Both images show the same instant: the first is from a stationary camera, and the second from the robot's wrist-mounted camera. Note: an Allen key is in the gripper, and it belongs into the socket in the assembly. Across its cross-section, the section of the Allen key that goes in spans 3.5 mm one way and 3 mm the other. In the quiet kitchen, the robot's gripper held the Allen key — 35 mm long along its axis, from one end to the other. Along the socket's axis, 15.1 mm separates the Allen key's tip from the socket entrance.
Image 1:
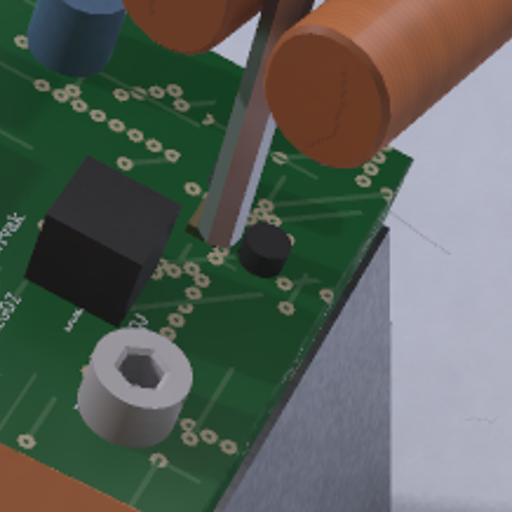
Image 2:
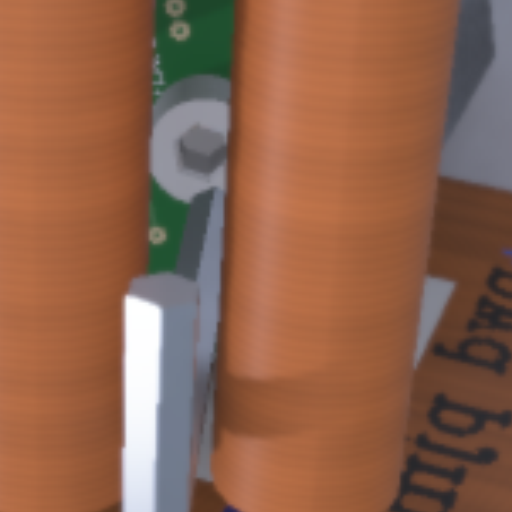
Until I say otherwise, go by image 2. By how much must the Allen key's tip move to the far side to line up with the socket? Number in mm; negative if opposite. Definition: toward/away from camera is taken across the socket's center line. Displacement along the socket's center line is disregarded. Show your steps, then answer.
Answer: Image 2: tip at (214, 208), socket at (203, 153)
Image 1: tip at (218, 235), socket at (142, 368)
Let g be the gap along the axis, d the offset away from image 2's camera, and s the offset to the right in image 2
s ≈ 0.8 mm
In image 2 it looks 3.6 mm out along the axis: 0.39 g + 0.92 d - 0.01 s = 3.6
In image 1 it looks 11.8 mm out along the axis: 0.69 g - 0.69 d - 0.23 s = 11.8
Solving: g = 15.0 mm, d = -2.4 mm
So: 2.4
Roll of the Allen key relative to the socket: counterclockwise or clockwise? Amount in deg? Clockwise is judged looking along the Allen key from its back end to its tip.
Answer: clockwise, 13°
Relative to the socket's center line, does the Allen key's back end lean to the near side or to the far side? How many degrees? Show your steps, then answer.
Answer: If it were straight, the Allen key would be seen about 25° from end-on
It's seen about 26° from end-on
Its back end leans 26 - 25 = 1° to the far side, so its tip points to the near side
So: far side, 1°
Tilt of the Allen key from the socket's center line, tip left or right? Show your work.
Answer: Tip at (214, 208)
30 mm back along its center line: (164, 467)
If it were straight, that would be at (213, 465)
The difference has a component of 49.0 px left
At about 20.28 px/mm, that's 49.0 / 20.28 = 2.4 mm
Its back end leans asin(2.4 / 30) = 5° that way, so its tip points right
So: right
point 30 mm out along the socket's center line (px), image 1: (250, 108)
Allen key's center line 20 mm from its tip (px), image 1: (277, 39)
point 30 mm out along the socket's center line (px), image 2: (200, 354)
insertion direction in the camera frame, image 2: [0.01, -0.51, 0.86]
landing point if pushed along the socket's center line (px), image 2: (214, 122)
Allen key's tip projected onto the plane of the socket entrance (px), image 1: (166, 358)
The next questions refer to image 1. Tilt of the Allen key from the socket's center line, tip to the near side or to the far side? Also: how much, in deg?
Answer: near side, 1°
